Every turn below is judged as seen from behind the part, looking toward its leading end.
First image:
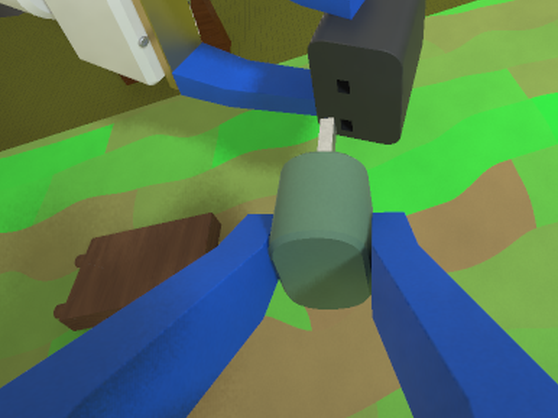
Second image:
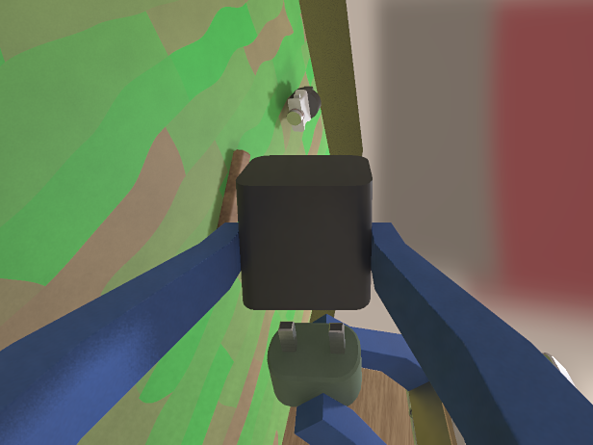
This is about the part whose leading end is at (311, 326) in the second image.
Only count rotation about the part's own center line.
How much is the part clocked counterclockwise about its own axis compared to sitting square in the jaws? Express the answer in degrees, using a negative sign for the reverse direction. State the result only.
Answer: 4
